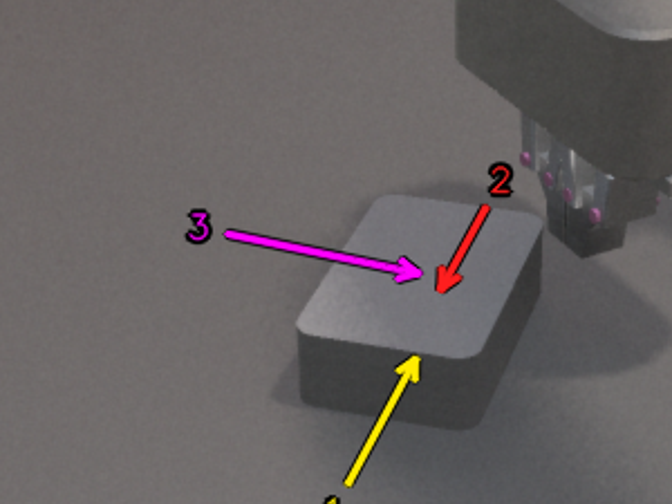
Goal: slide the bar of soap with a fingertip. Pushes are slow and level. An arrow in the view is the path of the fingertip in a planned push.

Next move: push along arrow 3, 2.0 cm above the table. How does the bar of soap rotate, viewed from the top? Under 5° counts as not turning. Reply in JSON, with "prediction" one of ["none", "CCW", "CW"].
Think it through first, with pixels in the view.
The push goes from (228, 234) to (417, 273).
In the view, it goes mostly right.
The center of mass is at (425, 306). Projected to the push's height, it's at (424, 285).
The push's line passes above the center of mass.
Pushing right, above the center of mass, turns it clockwise.
Answer: {"prediction": "CW"}
